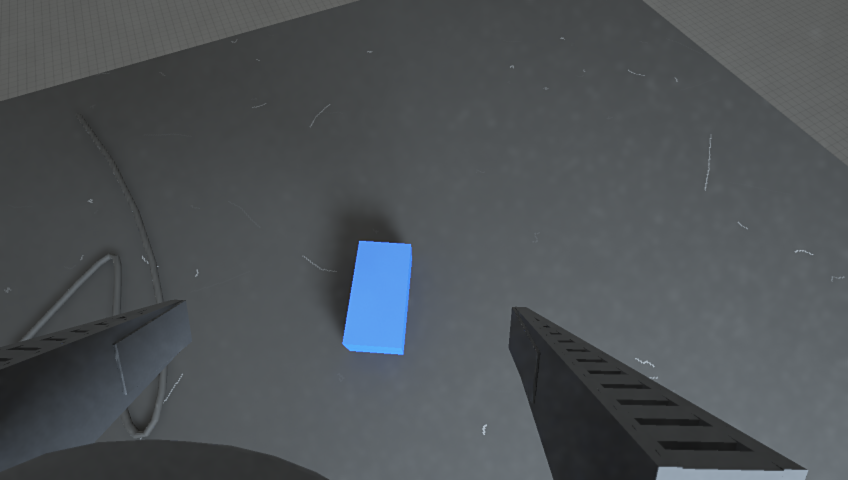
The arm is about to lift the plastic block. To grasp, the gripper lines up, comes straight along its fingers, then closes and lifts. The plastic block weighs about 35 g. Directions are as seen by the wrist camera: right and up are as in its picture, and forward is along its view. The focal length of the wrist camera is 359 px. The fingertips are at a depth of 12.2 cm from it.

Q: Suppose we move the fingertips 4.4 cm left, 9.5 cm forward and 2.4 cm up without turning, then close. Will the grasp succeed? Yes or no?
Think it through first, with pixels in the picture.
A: Open fingertips: [219, 245] and [399, 248]
Their height above the table: 1.2 cm
Way in: a finger hits the plastic block at [404, 270].
Answer: No

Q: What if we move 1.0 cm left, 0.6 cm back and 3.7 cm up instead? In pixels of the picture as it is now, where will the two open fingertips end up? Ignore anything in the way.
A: [148, 211] and [484, 218]

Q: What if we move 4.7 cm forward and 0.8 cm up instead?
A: [254, 280] and [486, 285]

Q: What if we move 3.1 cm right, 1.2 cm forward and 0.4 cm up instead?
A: [293, 304] and [586, 310]

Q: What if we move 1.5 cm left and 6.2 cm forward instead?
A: [239, 293] and [451, 298]

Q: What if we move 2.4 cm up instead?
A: [189, 249] and [509, 256]

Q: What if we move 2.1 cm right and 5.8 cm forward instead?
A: [306, 295] and [524, 299]

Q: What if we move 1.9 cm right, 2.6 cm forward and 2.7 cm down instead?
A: [275, 372] and [540, 378]

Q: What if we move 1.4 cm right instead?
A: [230, 320] and [551, 327]
